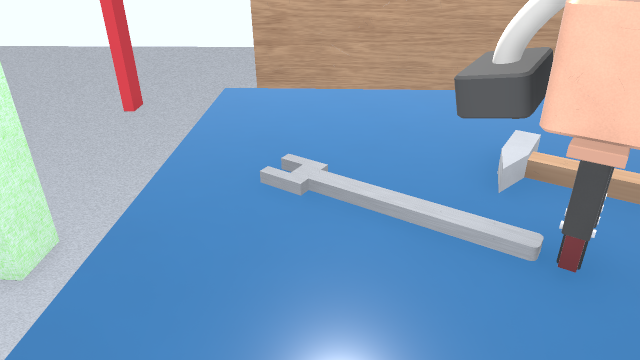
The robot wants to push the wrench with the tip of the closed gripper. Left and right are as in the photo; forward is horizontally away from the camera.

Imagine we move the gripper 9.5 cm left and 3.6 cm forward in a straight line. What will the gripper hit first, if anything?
The wrench
